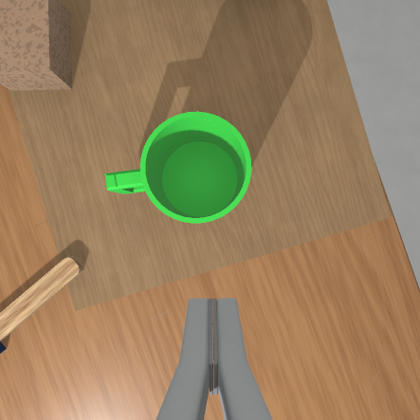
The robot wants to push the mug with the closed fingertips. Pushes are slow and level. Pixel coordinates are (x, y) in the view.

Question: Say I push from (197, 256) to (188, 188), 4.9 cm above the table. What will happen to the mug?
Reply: It slides along with almost no turn.
